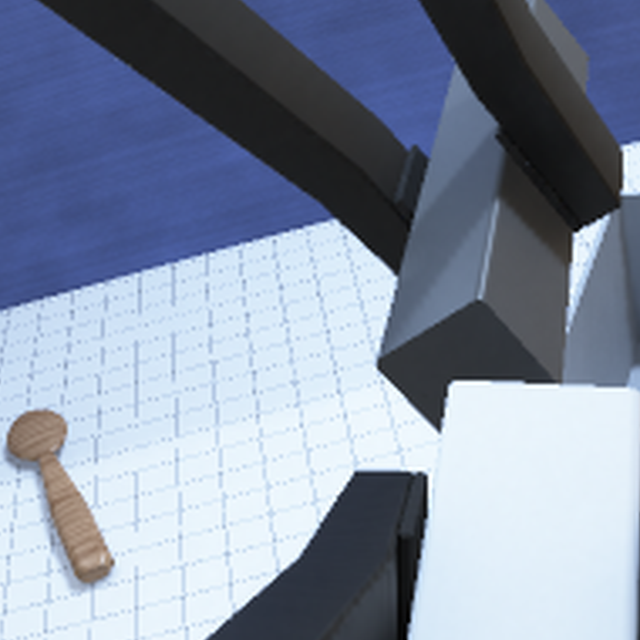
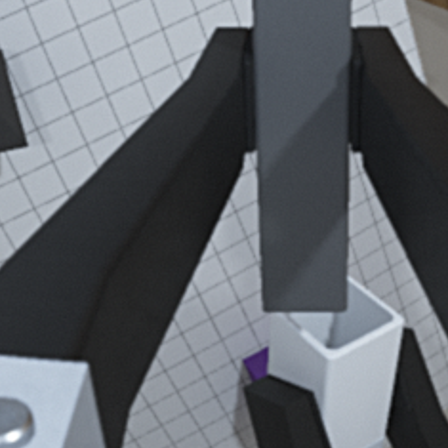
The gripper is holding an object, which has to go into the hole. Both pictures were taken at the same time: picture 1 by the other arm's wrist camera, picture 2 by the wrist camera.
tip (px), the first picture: (468, 377)
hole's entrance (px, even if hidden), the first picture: (545, 452)
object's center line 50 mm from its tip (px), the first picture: (504, 166)
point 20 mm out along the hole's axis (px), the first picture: (556, 331)
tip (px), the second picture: (304, 288)
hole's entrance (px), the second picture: (337, 312)
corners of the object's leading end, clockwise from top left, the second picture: (264, 265), (343, 264), (347, 312), (261, 313)
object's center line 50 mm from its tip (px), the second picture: (302, 37)
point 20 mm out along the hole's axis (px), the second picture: (345, 233)
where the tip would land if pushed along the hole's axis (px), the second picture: (301, 330)
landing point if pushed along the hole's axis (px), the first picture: (458, 446)
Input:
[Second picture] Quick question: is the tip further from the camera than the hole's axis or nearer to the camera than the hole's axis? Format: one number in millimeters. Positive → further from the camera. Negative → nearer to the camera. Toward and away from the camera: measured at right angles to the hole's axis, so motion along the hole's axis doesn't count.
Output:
-6.3
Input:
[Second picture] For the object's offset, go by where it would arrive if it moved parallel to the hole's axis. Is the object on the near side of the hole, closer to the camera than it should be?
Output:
Yes
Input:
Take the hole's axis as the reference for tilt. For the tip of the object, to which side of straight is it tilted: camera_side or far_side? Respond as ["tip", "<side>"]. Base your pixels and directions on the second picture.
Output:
["tip", "camera_side"]
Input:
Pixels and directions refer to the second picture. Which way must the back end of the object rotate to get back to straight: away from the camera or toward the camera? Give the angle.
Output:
Toward the camera, 4°
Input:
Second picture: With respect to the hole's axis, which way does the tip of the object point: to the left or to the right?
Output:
right
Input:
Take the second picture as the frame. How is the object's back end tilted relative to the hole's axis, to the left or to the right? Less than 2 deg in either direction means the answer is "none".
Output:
left
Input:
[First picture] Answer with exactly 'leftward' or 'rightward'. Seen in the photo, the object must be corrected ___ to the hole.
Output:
rightward
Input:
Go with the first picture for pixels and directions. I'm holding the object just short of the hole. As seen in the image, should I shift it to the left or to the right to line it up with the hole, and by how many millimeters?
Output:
To the right, 9.2 mm
